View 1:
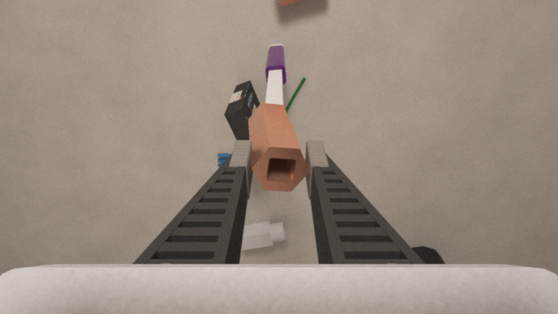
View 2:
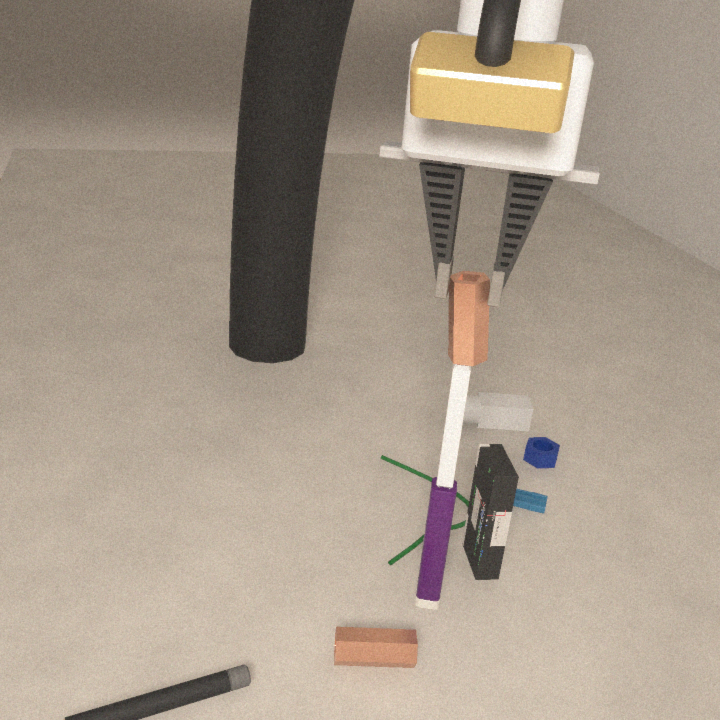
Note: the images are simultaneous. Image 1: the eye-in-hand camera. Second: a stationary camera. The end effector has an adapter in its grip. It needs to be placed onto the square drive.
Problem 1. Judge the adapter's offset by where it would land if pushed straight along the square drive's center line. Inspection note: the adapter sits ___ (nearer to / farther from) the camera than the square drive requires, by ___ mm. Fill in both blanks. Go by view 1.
Farther from, 1.0 mm
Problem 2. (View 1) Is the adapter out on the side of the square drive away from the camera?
Yes
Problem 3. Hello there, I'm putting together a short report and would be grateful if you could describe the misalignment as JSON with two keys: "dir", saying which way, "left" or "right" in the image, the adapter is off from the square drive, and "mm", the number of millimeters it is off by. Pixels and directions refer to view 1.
{"dir": "left", "mm": 2.2}
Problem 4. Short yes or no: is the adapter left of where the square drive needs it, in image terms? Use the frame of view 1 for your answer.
Yes
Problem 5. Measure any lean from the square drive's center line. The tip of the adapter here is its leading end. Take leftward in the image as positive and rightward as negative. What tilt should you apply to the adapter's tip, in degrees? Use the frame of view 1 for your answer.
-7°
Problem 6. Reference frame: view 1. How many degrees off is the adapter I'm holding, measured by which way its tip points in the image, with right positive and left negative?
-7°
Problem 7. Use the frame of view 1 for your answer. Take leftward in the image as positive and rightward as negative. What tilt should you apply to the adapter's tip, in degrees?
-7°
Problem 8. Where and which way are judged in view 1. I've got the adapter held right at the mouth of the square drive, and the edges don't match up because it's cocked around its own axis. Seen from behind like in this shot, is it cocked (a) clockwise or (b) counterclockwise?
a
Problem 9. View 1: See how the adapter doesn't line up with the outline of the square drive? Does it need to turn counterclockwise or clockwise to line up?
counterclockwise
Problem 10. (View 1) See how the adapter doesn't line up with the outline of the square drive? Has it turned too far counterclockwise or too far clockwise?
clockwise
